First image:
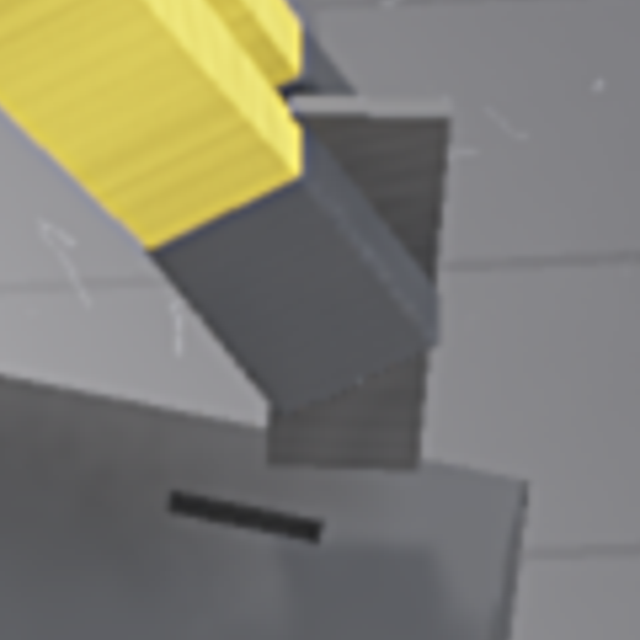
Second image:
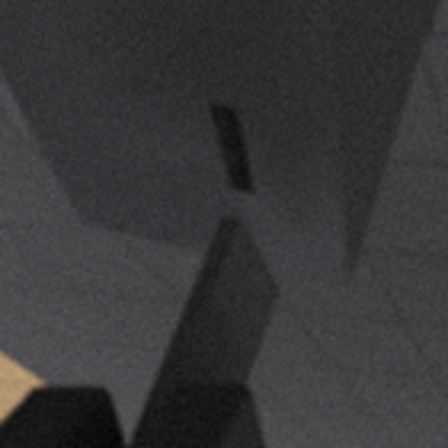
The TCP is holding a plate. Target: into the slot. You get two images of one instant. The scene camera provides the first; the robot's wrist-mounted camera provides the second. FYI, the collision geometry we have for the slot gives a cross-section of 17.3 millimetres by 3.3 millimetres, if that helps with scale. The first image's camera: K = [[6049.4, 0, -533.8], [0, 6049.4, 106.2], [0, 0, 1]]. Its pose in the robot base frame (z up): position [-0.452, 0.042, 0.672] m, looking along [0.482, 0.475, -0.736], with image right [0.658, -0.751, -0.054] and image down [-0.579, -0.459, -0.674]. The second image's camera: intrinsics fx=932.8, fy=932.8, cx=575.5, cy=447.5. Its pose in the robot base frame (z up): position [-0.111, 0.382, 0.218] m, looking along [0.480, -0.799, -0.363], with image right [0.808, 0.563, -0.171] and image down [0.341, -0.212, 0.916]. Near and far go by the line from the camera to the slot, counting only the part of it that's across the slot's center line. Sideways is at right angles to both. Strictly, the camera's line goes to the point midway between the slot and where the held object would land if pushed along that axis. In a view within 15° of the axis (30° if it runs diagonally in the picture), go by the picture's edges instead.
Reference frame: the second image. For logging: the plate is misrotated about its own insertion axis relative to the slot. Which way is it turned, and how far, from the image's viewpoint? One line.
counterclockwise 11.8 degrees
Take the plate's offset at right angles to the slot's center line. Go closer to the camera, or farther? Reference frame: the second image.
Closer.
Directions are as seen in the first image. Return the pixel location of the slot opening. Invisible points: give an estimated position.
[244, 516]
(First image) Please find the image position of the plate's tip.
[341, 461]
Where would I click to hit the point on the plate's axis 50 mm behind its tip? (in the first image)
[364, 163]
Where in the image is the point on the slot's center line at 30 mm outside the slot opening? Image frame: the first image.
[255, 340]
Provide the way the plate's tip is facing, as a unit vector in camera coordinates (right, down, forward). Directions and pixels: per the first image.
[0.06, 0.65, 0.75]
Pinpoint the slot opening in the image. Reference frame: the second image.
[233, 151]
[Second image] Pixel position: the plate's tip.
[253, 254]
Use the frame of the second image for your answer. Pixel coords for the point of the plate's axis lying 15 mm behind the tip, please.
[215, 353]
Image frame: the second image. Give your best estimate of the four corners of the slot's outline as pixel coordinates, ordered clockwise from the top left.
[208, 101], [236, 108], [255, 194], [230, 188]
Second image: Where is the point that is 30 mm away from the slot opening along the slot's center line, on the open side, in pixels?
[153, 362]
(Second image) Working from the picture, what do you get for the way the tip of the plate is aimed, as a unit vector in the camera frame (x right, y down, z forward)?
[0.20, -0.91, 0.37]
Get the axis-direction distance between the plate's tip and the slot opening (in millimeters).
8 mm
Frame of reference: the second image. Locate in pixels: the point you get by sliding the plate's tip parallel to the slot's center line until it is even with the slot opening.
[271, 202]
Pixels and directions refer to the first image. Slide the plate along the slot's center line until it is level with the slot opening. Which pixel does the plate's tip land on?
[337, 508]
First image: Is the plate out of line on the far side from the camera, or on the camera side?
On the far side from the camera, 2 mm.
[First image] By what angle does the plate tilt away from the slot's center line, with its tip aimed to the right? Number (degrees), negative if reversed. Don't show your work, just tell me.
0.2
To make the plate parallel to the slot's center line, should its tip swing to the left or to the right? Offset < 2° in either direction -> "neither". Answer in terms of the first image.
neither
